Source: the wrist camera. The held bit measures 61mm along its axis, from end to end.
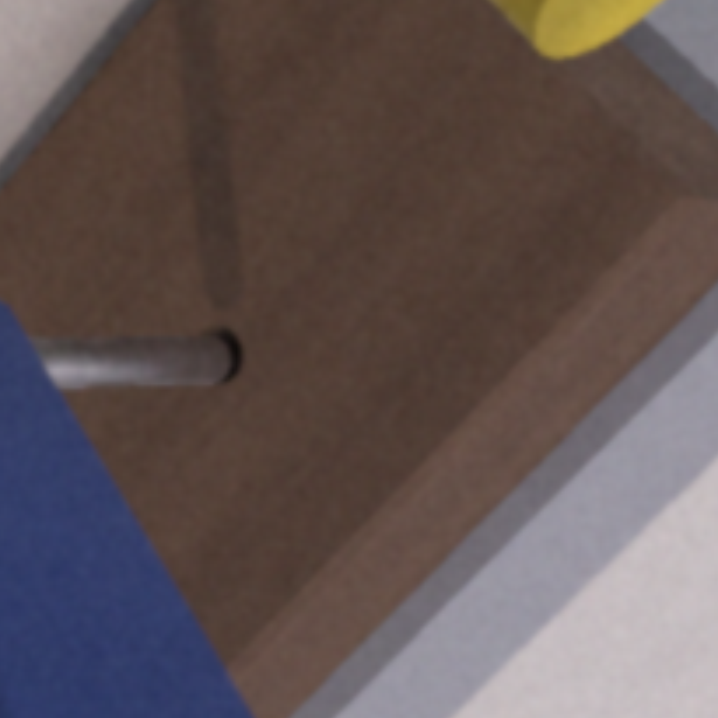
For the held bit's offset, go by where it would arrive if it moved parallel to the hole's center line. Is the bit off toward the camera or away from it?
toward

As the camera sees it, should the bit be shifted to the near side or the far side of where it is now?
the far side
